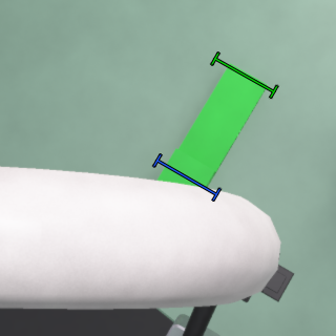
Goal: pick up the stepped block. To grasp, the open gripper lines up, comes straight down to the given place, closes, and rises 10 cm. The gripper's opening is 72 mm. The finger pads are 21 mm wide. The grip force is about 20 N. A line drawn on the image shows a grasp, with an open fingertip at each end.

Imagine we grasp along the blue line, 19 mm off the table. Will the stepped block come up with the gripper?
Yes.
